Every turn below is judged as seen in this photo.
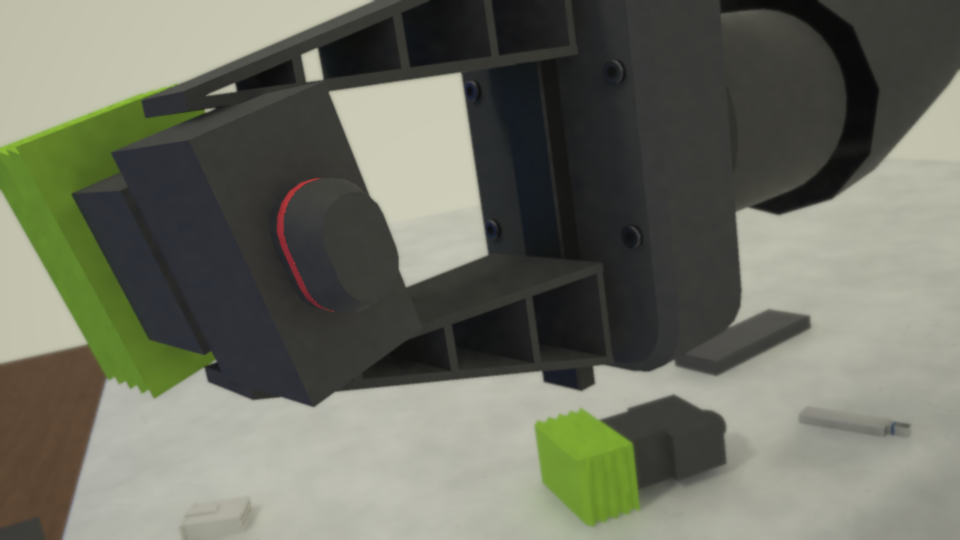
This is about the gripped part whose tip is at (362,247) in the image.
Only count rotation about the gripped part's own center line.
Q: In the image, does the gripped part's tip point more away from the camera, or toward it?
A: toward
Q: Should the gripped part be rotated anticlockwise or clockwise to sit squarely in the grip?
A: clockwise
